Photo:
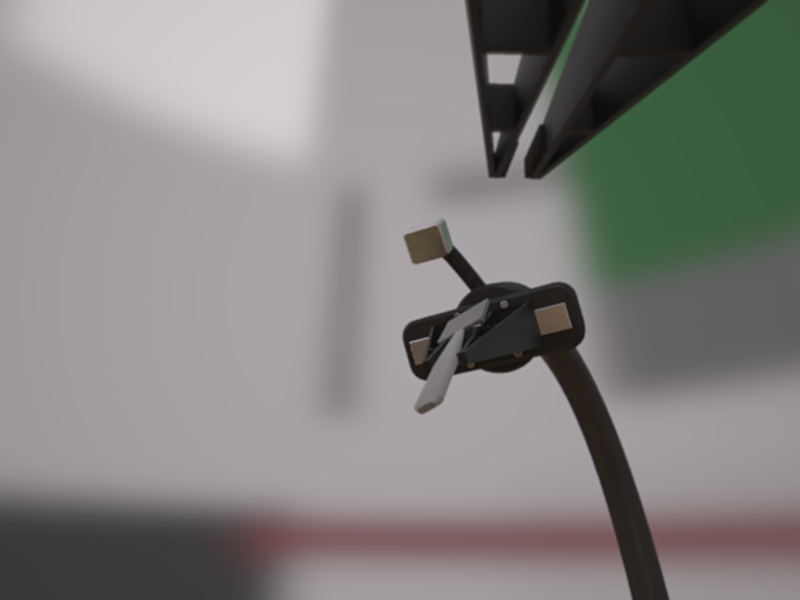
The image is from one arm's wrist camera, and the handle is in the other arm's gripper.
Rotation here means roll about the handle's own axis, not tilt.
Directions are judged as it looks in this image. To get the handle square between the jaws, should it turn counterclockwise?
No
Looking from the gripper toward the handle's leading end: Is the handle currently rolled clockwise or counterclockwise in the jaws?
Clockwise
